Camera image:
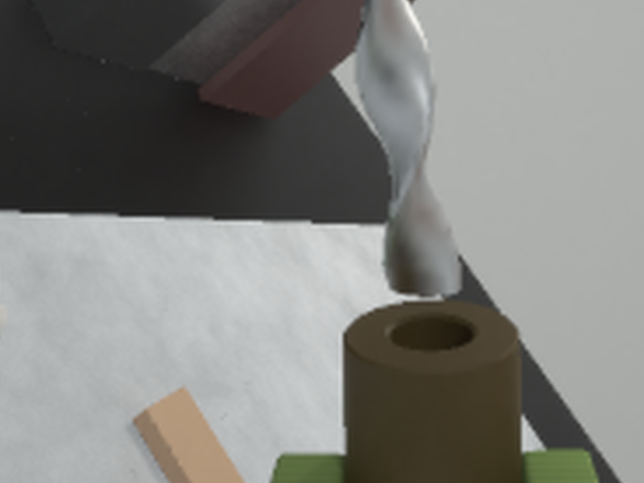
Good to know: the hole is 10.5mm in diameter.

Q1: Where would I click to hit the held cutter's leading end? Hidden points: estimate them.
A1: [424, 288]

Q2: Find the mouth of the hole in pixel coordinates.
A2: [431, 331]

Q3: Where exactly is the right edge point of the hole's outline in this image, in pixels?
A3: [473, 330]

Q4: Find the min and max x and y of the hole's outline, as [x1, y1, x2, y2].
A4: [389, 314, 473, 349]

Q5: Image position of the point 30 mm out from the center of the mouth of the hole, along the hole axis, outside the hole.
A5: [427, 89]

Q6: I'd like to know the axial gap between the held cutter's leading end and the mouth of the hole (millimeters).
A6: 4.0 mm

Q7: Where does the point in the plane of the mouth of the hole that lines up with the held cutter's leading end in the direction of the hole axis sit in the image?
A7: [424, 318]

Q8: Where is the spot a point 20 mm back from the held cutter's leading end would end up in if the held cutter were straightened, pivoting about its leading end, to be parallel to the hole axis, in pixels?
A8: [422, 132]

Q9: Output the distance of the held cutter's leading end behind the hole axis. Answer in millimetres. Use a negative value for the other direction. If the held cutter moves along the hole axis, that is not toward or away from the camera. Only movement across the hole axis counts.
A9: 3.9

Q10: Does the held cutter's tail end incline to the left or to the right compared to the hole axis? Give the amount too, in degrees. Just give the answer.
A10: left, 6.7°

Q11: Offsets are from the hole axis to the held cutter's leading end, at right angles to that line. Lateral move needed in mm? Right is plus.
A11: 0.8 mm

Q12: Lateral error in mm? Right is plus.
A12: -0.8 mm

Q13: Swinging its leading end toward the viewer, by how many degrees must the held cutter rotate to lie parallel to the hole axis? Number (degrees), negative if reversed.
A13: 6.7

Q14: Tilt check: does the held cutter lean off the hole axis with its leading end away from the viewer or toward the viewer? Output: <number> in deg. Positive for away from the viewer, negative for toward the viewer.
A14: 6.7
